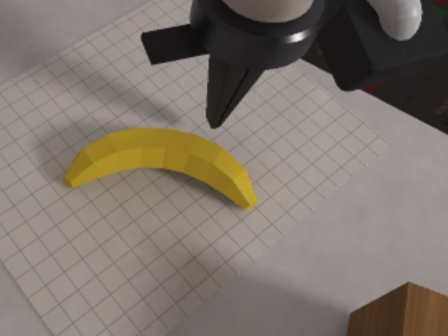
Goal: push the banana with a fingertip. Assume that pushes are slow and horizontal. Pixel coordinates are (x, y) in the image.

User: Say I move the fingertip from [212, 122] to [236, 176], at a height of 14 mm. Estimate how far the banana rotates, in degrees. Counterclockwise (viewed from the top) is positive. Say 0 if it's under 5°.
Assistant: -12
